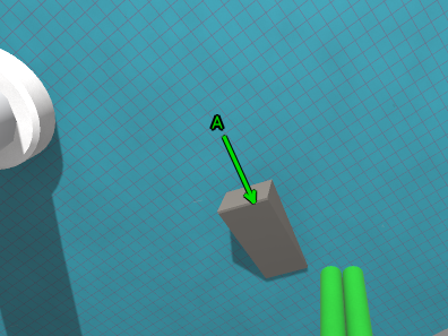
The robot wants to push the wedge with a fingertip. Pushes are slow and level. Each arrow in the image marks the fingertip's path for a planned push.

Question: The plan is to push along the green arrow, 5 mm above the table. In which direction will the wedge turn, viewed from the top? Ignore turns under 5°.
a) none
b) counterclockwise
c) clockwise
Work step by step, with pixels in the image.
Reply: The push goes from [224, 137] to [253, 201].
In the image, it goes mostly down.
The center of mass is at [262, 225]. Projected to the push's height, it's at [263, 221].
The push's line passes through the center of mass.
Pushing down, through the center of mass, slides it with almost no turn.
Answer: a
